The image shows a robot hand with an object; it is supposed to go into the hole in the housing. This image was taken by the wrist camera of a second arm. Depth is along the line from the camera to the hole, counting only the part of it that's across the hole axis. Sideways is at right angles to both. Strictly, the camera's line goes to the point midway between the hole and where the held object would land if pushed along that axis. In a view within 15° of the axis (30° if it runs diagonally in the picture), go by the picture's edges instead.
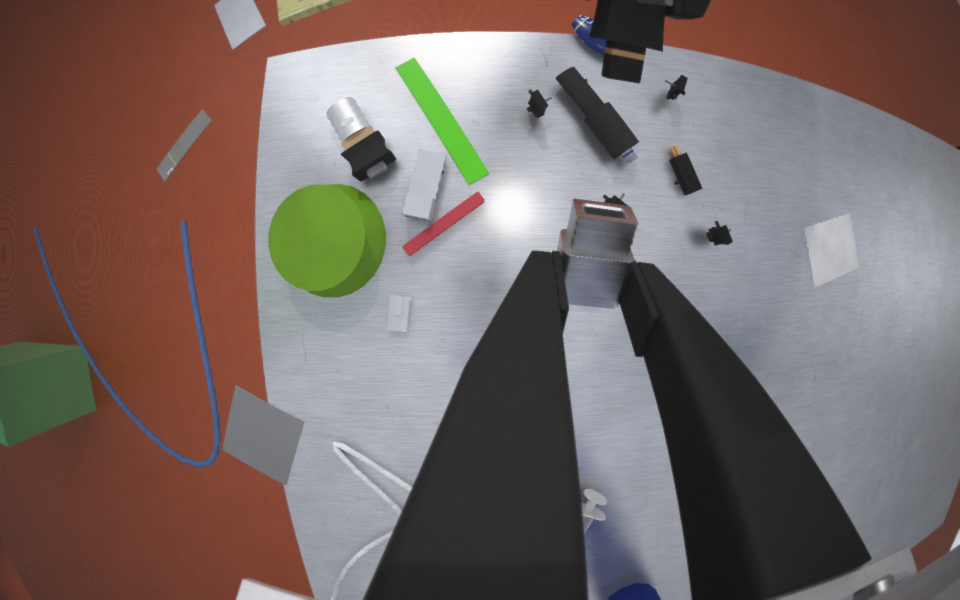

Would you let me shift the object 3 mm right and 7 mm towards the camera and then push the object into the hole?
No. Swing the object's tail end 2 degrees towards the camera, pivoting on its tip. Twist it 18 degrees clockwise, as seen from its tail end. Then make that move, and push it straight in.
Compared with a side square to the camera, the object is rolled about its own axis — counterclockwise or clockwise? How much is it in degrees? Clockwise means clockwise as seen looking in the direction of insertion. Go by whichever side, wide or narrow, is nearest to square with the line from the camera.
Counterclockwise, 33 degrees
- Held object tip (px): (620, 79)
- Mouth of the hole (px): (605, 211)
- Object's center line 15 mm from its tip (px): (630, 14)
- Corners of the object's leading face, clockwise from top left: (601, 76), (632, 81), (639, 83), (608, 78)
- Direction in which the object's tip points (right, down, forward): [-0.06, 0.78, 0.62]
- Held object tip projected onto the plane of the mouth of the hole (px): (597, 197)
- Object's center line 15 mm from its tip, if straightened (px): (631, 14)
